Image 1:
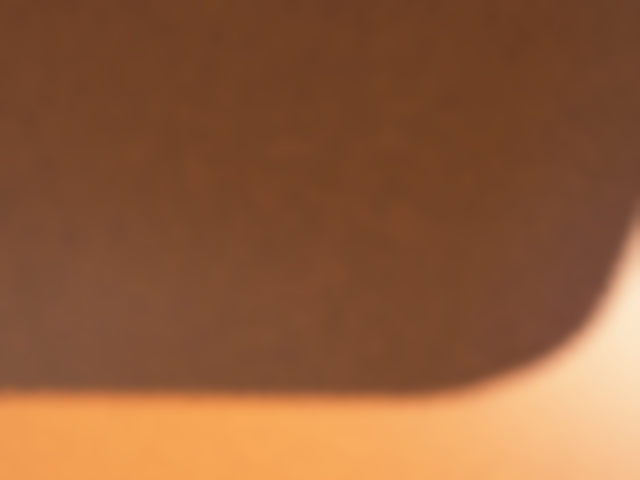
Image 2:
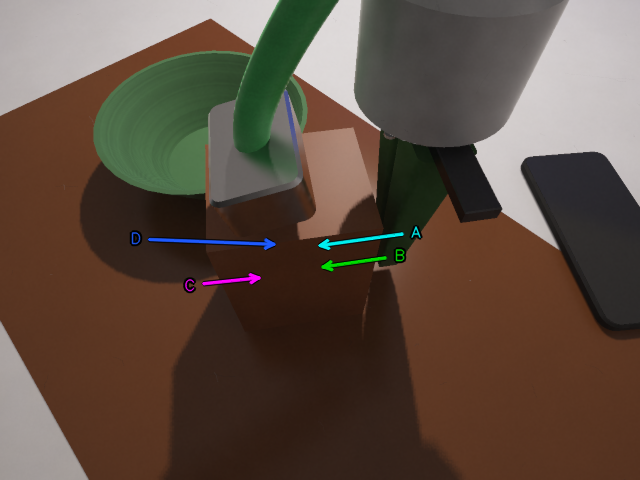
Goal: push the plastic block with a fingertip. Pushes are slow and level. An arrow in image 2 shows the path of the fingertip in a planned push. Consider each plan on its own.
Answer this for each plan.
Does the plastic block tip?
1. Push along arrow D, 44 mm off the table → No.
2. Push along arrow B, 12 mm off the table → No.
